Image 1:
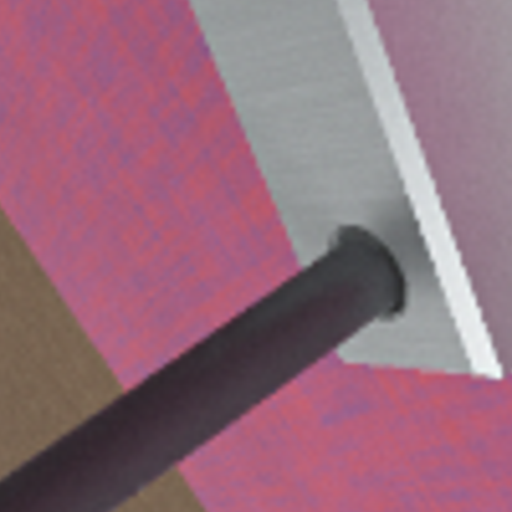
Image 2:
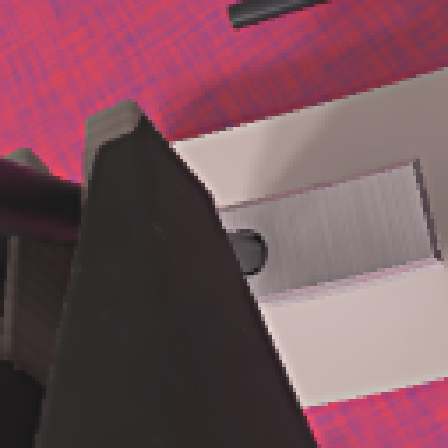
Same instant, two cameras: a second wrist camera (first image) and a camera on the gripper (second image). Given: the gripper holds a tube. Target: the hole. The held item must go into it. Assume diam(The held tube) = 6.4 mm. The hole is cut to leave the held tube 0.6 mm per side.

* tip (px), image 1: [366, 275]
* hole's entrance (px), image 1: [366, 274]
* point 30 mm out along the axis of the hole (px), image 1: [66, 486]
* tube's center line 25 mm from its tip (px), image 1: [120, 450]
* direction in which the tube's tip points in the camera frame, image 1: [0.76, -0.56, 0.33]
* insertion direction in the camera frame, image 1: [0.76, -0.56, 0.33]
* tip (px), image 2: [244, 254]
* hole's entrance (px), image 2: [244, 253]
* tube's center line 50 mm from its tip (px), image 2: [138, 231]
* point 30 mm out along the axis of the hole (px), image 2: [191, 241]
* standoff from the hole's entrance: 0.2 mm
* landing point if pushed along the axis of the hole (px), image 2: [244, 254]
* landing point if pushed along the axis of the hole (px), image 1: [368, 274]
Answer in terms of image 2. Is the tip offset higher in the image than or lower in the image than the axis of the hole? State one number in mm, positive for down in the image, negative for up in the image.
0.2
